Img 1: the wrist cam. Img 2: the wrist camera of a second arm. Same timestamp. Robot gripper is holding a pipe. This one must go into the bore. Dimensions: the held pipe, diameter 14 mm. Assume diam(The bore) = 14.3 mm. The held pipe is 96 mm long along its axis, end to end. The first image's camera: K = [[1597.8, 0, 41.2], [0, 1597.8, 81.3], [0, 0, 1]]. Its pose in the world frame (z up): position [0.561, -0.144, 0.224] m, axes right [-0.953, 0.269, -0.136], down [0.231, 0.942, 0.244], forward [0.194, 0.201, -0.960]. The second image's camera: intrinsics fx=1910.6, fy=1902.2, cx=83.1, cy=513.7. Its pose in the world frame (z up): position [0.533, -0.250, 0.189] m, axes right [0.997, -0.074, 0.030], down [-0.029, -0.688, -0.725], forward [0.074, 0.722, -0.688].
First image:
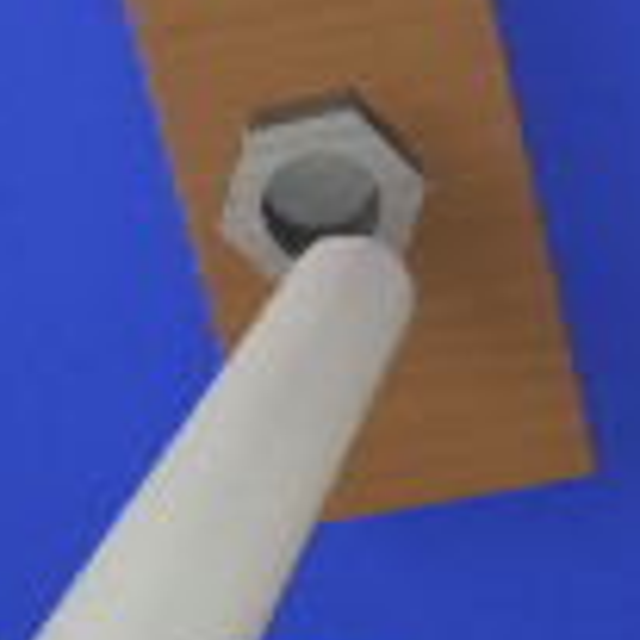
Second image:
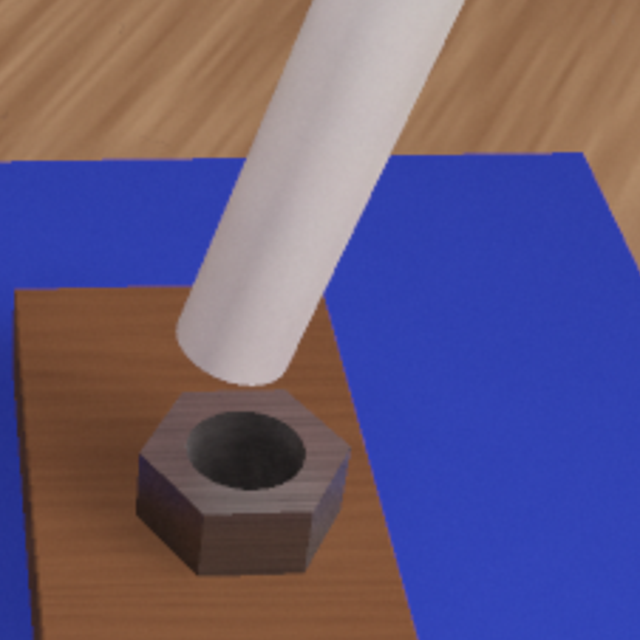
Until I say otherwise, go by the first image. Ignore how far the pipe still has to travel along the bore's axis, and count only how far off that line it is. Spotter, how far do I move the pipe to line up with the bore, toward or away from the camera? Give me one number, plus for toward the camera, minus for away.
+7.1 mm
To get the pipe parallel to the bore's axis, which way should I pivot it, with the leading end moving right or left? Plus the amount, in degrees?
Left, 14°
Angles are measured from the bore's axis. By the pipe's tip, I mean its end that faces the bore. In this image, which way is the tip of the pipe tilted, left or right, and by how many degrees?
Right, 14 degrees
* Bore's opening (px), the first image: (321, 207)
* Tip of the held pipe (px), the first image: (352, 292)
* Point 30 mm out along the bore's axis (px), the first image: (330, 301)
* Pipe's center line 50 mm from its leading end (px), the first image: (233, 497)
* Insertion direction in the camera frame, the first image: [0.14, -0.24, 0.96]
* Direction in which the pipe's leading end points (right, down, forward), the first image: [0.38, -0.24, 0.89]
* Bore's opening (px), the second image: (245, 449)
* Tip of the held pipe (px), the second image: (232, 344)
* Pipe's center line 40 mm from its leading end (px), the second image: (359, 63)
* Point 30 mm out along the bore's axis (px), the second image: (270, 243)
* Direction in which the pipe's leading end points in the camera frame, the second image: [-0.27, 0.67, 0.69]
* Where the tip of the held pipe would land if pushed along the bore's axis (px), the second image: (225, 410)
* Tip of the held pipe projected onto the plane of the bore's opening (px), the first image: (347, 261)
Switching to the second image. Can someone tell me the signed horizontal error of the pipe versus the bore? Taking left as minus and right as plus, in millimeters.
-3.0 mm
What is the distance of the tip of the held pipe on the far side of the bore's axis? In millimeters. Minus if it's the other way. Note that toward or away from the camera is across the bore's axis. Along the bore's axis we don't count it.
6.9
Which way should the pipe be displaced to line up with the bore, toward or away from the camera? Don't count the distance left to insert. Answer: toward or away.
toward
